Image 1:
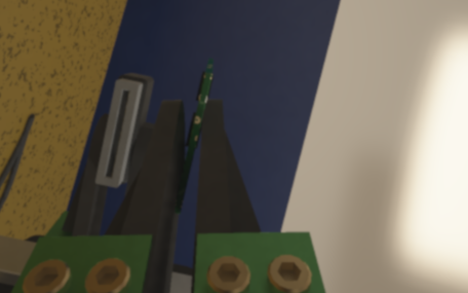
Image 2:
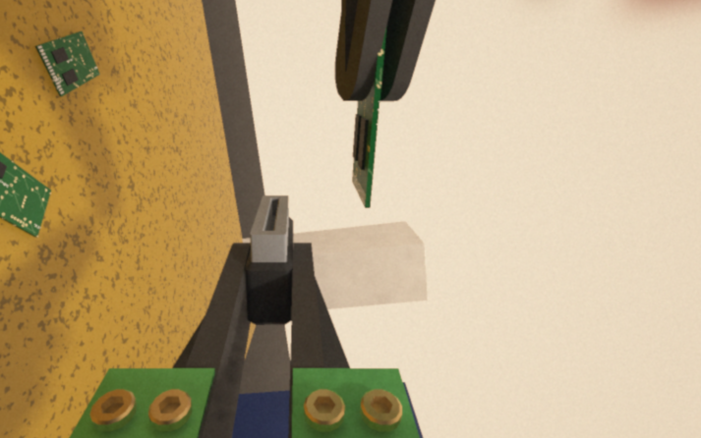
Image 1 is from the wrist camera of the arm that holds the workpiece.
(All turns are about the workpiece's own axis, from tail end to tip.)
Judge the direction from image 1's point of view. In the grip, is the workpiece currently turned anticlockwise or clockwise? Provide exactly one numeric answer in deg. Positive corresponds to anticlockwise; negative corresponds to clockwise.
-14
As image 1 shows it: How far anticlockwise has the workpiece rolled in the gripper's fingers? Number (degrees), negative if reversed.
-14
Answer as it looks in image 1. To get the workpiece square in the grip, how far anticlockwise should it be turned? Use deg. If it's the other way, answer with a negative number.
+14
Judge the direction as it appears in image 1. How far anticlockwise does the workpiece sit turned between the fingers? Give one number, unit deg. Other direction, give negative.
-14
